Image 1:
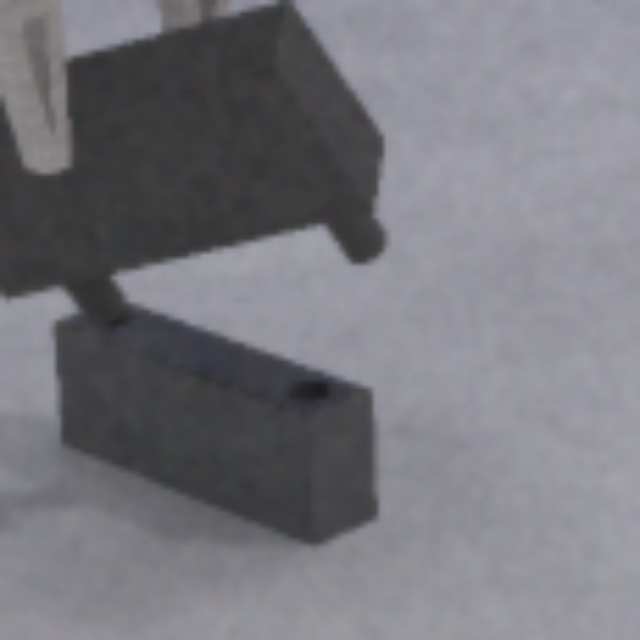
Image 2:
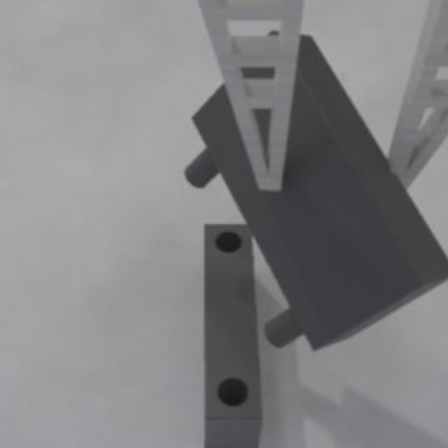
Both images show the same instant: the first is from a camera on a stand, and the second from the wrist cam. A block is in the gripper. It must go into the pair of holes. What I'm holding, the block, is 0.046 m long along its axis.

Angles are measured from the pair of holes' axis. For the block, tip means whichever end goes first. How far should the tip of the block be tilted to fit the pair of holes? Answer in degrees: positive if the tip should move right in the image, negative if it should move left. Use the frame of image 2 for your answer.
+35°
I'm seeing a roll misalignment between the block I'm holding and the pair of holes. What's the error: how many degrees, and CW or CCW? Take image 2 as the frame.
31° CCW
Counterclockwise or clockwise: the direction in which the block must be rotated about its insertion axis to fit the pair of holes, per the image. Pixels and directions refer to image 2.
clockwise
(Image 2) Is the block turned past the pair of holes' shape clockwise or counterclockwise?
counterclockwise
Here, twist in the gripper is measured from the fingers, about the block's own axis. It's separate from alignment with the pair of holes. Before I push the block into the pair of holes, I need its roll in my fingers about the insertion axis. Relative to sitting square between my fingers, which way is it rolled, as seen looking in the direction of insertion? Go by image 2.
Counterclockwise
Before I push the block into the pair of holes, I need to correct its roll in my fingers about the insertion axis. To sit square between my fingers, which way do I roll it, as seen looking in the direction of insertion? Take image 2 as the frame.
Clockwise
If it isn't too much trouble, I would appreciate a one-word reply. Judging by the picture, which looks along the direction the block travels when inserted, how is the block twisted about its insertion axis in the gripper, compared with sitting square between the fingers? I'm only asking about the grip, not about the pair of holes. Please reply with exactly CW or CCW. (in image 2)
CCW
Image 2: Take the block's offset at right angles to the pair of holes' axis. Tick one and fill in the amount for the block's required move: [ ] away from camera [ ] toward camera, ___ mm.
Toward camera, 7.7 mm
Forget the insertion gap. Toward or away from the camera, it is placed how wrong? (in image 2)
Too far away from the camera
